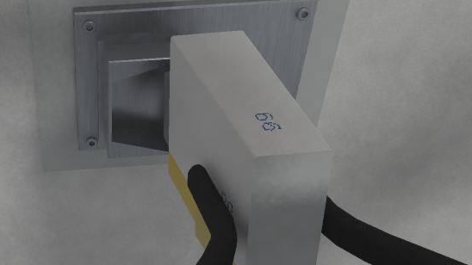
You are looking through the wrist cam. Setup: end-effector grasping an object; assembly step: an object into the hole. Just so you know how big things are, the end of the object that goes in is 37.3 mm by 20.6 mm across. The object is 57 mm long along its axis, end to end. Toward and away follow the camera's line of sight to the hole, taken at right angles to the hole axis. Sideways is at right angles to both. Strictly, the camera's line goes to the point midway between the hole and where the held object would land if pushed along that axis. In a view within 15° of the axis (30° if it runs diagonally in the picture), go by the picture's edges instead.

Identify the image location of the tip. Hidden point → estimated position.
[192, 101]

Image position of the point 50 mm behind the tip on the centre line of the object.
[266, 209]

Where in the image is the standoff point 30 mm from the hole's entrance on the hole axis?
[166, 174]

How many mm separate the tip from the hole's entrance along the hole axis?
6 mm

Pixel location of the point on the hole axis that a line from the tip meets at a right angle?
[147, 121]

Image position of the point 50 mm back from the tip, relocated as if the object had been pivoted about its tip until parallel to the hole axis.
[261, 228]

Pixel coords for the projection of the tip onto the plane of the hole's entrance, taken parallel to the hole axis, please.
[187, 91]

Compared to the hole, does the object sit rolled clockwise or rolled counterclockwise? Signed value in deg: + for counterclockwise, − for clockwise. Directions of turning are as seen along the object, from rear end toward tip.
1

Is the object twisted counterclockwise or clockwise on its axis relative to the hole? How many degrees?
Counterclockwise, 1°

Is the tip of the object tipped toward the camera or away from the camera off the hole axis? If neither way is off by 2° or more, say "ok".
Away

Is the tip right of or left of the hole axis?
Right

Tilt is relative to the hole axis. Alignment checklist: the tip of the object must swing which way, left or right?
right

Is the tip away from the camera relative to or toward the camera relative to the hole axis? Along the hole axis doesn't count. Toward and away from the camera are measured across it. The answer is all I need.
Toward

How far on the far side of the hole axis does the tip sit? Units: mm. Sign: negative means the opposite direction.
-1
